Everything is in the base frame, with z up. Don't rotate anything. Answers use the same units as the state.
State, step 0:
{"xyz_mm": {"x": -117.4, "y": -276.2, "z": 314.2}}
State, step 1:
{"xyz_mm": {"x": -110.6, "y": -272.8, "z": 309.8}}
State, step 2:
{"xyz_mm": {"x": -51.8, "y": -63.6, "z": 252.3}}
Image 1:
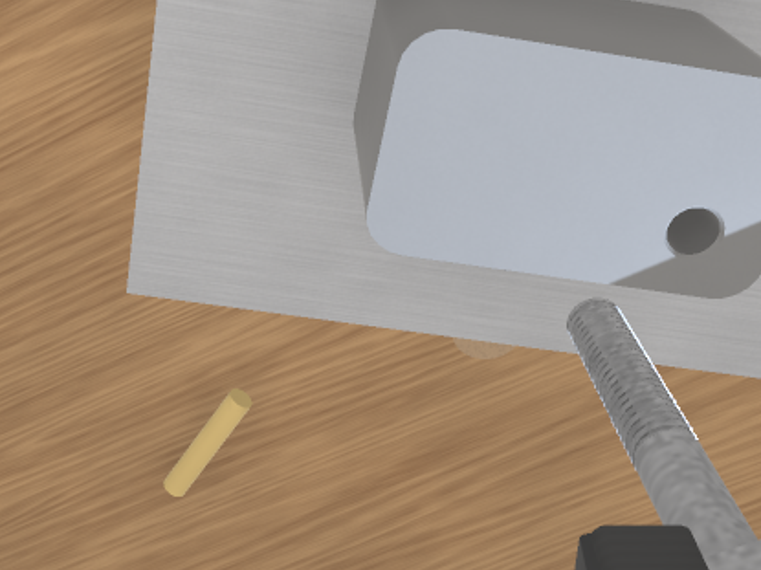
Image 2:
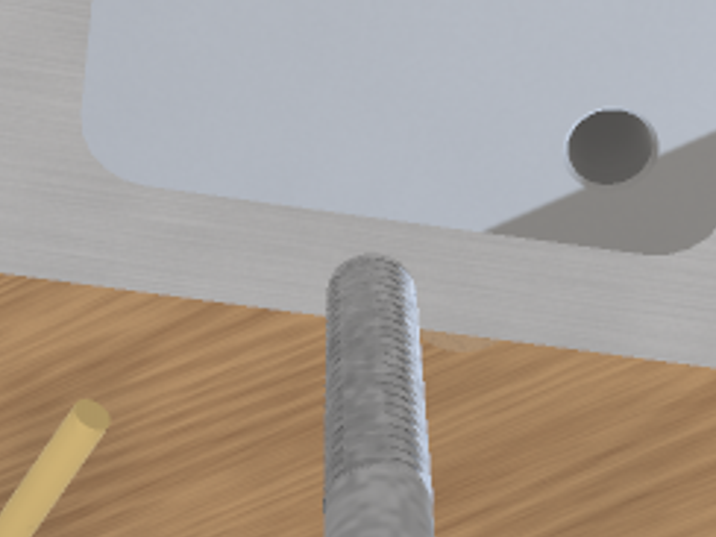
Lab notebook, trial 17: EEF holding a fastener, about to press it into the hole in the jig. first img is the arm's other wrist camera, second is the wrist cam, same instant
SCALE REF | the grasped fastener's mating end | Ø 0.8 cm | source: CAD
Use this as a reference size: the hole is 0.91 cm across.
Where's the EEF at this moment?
{"x": -51.8, "y": -63.6, "z": 252.3}
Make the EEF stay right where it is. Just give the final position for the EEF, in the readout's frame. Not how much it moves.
{"x": -51.8, "y": -63.6, "z": 252.3}
